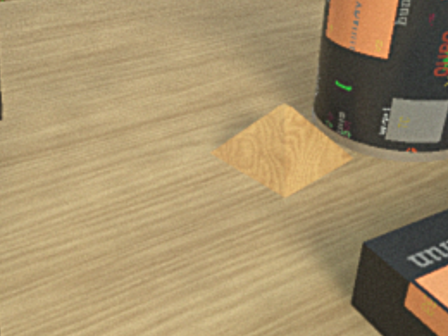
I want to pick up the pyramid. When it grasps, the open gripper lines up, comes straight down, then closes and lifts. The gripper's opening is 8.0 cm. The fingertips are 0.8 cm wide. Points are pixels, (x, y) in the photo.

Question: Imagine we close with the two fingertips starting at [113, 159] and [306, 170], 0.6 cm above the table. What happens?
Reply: A finger catches its edge, and pushes it aside.
